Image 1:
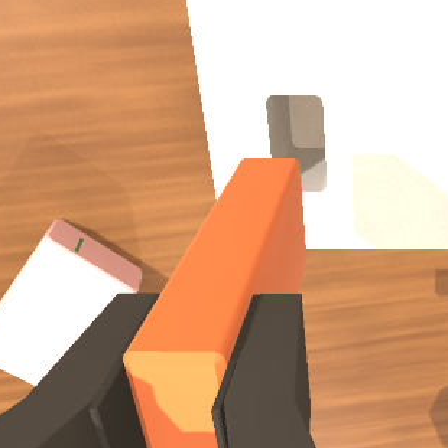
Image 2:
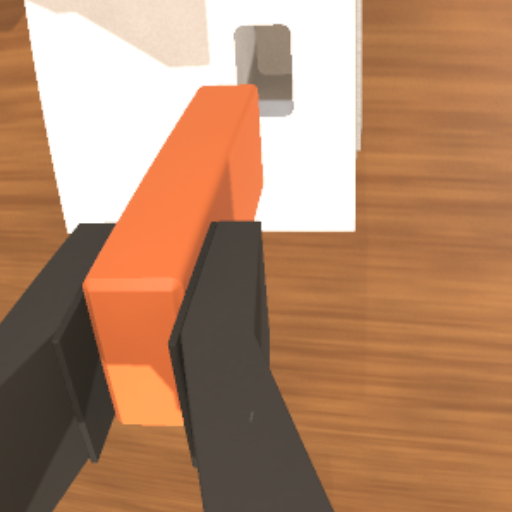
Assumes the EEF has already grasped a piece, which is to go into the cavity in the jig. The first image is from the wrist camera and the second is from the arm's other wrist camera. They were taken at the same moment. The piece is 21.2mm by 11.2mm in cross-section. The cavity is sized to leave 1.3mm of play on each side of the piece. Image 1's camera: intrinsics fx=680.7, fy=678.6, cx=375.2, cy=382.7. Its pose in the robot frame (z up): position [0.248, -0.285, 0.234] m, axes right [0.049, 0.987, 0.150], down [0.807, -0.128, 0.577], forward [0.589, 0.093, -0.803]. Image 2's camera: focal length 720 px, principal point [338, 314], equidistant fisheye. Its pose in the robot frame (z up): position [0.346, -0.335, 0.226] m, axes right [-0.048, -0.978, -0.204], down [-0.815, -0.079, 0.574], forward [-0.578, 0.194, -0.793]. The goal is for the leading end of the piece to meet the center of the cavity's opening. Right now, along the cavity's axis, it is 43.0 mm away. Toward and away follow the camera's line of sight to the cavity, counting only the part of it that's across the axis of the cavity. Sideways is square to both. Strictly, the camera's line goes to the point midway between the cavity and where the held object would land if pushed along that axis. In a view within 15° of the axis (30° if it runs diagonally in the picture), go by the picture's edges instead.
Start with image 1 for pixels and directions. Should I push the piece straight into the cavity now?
Yes. It's lined up and straight, so guide it straight in.

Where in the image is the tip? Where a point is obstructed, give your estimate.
[275, 211]

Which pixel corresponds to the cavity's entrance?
[297, 145]

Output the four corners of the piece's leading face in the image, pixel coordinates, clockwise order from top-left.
[246, 162], [295, 162], [302, 257], [257, 256]

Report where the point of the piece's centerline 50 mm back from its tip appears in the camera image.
[219, 353]

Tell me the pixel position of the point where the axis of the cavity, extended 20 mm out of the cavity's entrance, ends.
[286, 172]

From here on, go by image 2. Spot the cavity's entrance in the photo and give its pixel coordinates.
[264, 71]

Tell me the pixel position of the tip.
[232, 136]

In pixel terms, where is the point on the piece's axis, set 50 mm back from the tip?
[175, 280]

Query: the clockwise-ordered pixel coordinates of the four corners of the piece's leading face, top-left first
[203, 89], [253, 87], [259, 181], [212, 182]

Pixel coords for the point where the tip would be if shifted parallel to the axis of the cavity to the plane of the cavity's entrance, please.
[260, 71]

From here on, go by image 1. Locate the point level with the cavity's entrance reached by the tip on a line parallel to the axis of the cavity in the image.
[301, 145]
